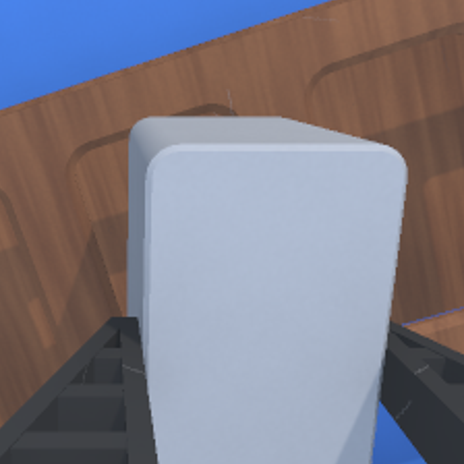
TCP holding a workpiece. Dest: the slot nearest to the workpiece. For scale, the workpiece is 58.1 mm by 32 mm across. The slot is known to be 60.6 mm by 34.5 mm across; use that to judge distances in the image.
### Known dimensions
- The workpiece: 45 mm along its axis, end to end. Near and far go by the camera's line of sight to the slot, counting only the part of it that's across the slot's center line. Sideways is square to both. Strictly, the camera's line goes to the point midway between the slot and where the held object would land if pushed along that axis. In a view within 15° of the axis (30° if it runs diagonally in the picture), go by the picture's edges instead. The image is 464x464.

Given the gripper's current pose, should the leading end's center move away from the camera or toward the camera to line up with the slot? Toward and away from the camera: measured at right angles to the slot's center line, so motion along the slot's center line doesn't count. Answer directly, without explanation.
away
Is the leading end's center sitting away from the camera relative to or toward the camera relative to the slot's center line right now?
toward
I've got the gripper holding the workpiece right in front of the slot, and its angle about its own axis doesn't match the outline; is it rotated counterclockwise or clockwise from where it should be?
It's rotated 17.8° clockwise from where it should be.
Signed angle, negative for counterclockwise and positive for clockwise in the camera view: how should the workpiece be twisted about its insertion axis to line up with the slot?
-17.8°
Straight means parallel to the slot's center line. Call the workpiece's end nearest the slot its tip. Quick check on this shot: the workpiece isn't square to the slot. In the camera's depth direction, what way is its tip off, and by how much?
Away from the camera, 1.8°
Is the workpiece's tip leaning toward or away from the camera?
It's leaning away from the camera.
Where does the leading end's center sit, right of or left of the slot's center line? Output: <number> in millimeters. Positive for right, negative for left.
4
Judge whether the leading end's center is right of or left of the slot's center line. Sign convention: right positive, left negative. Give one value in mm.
4
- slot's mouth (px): (187, 266)
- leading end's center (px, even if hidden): (207, 264)
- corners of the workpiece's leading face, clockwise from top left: (132, 120), (295, 120), (274, 393), (129, 393)
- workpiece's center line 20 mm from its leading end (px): (227, 300)
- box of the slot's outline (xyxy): [67, 106, 295, 404]
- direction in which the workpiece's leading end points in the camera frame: [-0.01, -0.26, 0.97]
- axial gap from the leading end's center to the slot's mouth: 11 mm
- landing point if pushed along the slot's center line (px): (199, 248)
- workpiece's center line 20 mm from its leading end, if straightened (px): (227, 304)
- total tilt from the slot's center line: 1.9°
